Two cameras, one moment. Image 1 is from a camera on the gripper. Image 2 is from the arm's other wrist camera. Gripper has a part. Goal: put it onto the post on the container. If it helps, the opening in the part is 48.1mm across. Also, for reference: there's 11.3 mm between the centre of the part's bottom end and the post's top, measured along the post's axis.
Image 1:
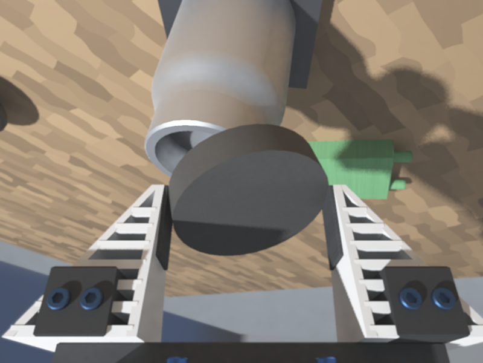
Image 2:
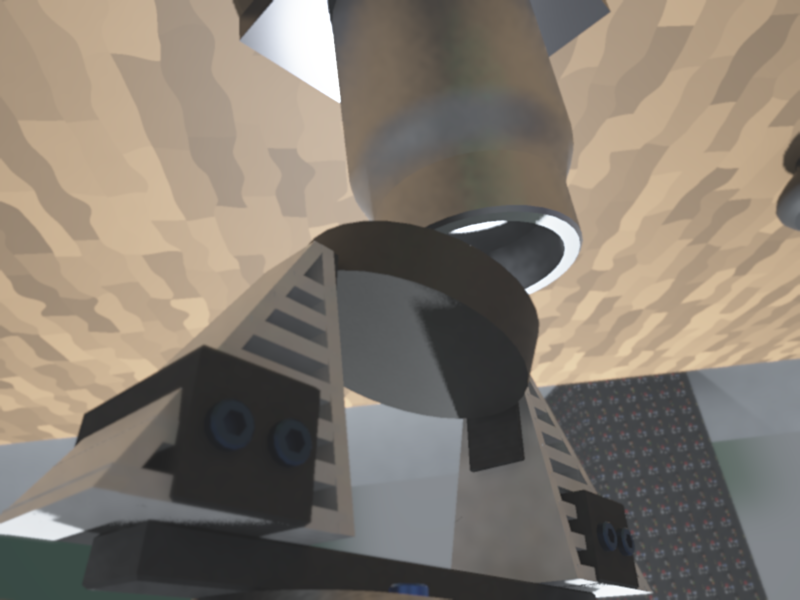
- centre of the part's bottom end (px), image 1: [244, 183]
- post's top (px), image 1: [203, 162]
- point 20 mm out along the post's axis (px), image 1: [192, 209]
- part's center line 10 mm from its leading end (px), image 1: [251, 206]
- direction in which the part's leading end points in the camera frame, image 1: [-0.24, -0.72, 0.65]
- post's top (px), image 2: [482, 268]
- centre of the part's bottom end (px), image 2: [415, 306]
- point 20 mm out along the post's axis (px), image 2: [499, 348]
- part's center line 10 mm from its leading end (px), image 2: [401, 346]
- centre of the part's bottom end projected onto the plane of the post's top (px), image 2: [407, 260]
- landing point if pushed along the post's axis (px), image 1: [248, 156]
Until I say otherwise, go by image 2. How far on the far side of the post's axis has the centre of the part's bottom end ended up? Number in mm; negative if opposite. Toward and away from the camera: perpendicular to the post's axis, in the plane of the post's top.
-10.0
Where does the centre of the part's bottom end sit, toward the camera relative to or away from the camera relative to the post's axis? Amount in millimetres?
10.0 mm toward
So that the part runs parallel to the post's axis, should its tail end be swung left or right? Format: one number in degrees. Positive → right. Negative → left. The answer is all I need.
22.9
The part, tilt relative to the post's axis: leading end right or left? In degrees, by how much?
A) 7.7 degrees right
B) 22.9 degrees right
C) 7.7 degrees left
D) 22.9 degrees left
B
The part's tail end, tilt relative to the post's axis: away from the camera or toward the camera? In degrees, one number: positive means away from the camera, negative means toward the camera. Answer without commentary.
-12.8
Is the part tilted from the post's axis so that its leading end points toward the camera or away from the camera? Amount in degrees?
12.8 degrees away
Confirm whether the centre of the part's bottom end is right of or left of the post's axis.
left
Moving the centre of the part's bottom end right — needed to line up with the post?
yes
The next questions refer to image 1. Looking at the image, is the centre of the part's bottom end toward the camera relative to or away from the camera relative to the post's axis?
toward
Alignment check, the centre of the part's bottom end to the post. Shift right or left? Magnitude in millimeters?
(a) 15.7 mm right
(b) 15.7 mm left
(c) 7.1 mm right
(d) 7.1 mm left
b
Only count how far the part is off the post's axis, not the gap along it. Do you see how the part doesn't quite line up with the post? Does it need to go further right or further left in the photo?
It needs to go further left.
